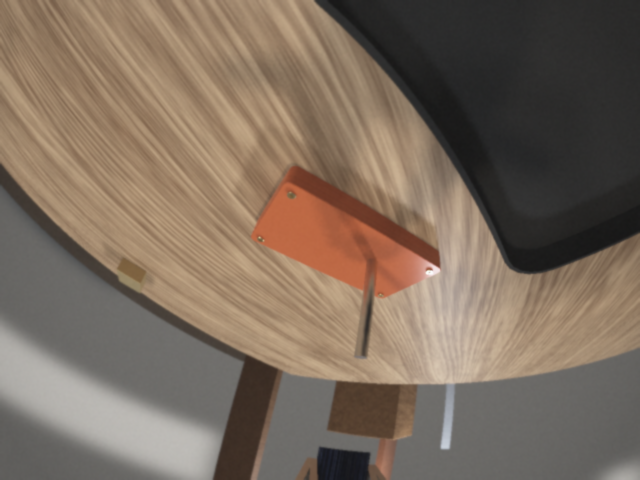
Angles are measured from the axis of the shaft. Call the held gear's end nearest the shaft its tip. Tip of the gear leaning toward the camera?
No
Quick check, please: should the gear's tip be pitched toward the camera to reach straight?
Yes
